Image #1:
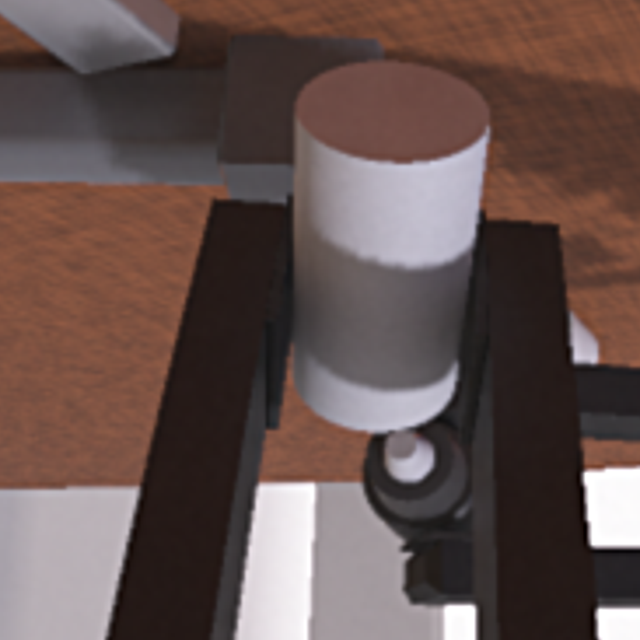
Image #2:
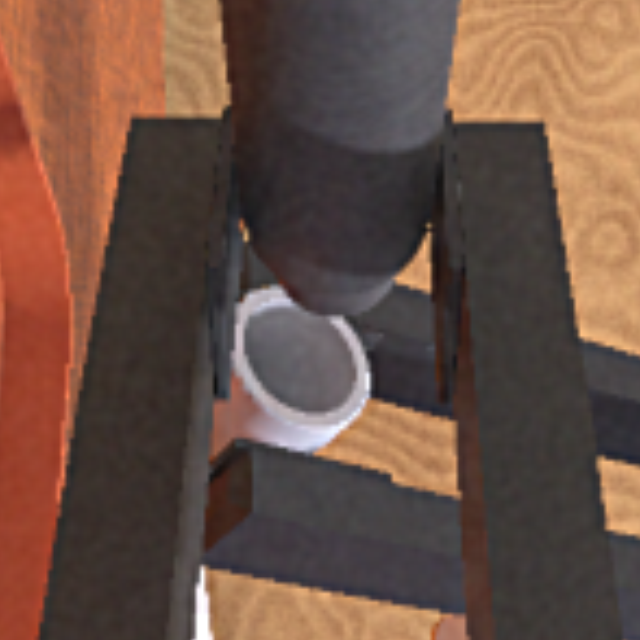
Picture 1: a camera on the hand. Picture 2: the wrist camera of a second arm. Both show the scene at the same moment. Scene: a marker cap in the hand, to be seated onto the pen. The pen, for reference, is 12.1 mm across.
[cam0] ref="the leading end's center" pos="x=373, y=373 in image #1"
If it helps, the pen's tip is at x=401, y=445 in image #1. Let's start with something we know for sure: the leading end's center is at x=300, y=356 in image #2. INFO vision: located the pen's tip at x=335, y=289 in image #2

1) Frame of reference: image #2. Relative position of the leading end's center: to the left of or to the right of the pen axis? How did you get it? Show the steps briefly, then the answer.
Leading end at x=300, y=356, pen at x=335, y=289
Gap along the axis ≈ 17.6 mm
Pushed straight on, it lands at x=297, y=287
Its miss has a component of 37.6 px to the left
Scale that way ≈ 10.89 px/mm
Offset = 37.6 / 10.89 = 3.5 mm
Answer: left

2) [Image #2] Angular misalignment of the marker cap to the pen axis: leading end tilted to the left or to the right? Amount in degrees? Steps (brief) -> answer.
Leading end at x=300, y=356
10 mm back along its center line: x=255, y=400
If it were straight, that would be at x=302, y=389
The difference has a component of 46.2 px to the left
At about 9.26 px/mm, that's 46.2 / 9.26 = 5.0 mm
Its rear end leans asin(5.0 / 10) = 30° that way, so its leading end points to the right
Answer: right, 30 degrees

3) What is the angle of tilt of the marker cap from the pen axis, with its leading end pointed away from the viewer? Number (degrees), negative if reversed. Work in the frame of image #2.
12

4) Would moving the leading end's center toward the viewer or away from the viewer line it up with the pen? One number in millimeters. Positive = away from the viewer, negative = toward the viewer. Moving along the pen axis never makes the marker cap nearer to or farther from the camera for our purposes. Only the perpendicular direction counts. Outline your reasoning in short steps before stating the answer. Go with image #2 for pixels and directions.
Image #2: leading end at x=300, y=356, pen at x=335, y=289
Image #1: leading end at x=373, y=373, pen at x=401, y=445
Let g be the gap along the axis, d the offset away from image #2's camera, and s the offset to the right in image #2
s ≈ -3.5 mm
In image #2 it looks 6.8 mm out along the axis: 0.4 g - 0.92 d - 0.03 s = 6.8
In image #1 it looks 7.6 mm out along the axis: 0.27 g + 0.55 d - 0.79 s = 7.6
Solving: g = 17.4 mm, d = 0.3 mm
Answer: -0.3
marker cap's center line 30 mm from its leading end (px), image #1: x=392, y=125
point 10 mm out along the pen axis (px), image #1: x=387, y=424
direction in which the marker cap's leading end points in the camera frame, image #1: [-0.07, 0.76, 0.65]
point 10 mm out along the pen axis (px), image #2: x=334, y=330
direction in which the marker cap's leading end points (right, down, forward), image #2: [0.51, -0.54, -0.67]
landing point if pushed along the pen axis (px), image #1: x=399, y=416

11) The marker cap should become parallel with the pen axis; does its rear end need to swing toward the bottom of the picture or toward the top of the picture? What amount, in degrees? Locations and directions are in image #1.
down, 29 degrees

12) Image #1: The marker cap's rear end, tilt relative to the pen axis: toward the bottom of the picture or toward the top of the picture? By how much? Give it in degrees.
up, 29 degrees

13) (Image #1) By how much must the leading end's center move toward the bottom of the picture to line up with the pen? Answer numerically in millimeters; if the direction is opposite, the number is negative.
3.5

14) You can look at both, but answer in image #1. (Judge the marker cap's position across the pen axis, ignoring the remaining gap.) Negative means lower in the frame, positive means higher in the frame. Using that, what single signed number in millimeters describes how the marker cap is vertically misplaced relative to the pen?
+3.5 mm
